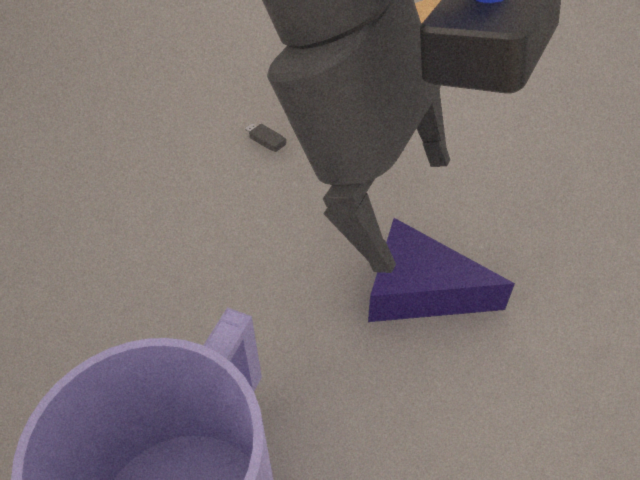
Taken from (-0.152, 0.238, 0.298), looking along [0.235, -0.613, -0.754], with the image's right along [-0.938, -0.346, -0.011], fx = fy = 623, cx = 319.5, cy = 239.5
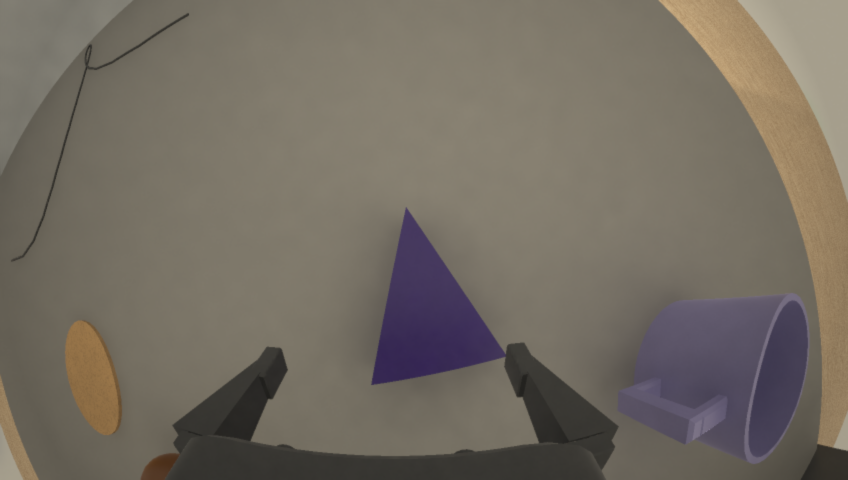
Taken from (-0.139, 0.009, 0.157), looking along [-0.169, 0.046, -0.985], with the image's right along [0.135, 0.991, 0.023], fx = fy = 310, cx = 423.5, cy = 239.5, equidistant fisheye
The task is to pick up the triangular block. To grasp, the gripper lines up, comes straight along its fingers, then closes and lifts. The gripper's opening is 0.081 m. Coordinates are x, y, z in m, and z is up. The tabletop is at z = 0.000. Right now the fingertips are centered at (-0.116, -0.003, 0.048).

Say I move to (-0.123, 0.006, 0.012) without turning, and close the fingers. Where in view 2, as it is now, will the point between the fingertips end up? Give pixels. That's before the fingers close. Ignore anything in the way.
(414, 329)

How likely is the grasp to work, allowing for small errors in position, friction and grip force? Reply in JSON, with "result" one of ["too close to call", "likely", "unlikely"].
{"result": "likely"}

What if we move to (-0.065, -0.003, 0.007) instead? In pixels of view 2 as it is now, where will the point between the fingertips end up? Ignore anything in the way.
(413, 437)

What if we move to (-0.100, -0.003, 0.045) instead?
(399, 401)
